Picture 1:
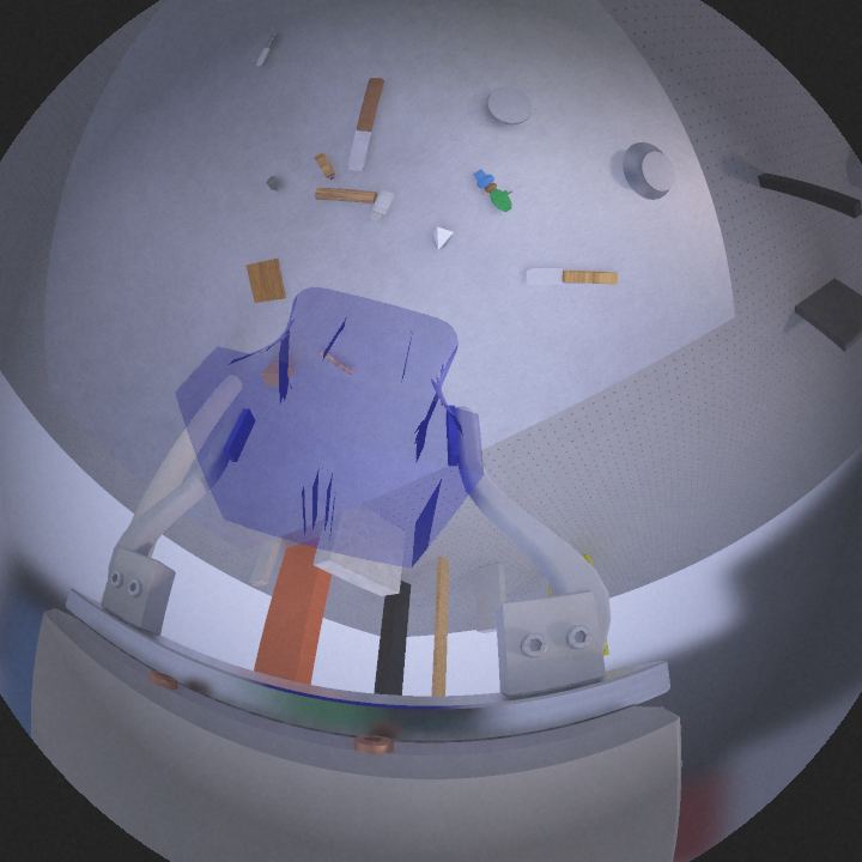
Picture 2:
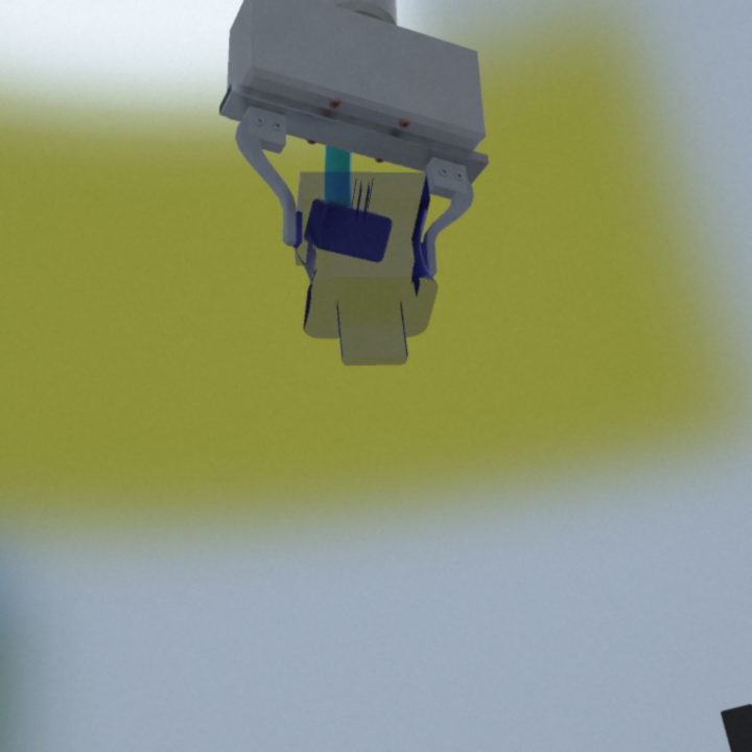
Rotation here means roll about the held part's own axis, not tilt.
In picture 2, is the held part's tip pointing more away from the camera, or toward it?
Toward
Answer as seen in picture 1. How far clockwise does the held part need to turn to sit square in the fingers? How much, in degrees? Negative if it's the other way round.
-18
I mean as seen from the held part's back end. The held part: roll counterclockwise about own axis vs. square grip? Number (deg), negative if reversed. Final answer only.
-18
